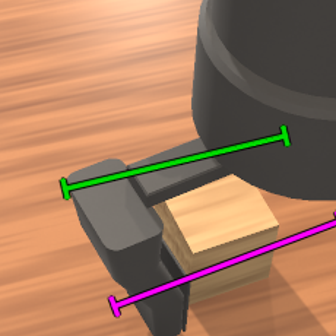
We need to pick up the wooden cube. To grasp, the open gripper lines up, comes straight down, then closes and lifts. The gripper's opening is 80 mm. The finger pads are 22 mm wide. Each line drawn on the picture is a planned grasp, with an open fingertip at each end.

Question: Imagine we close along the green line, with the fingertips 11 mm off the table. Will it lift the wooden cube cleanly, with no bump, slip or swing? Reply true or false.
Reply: false
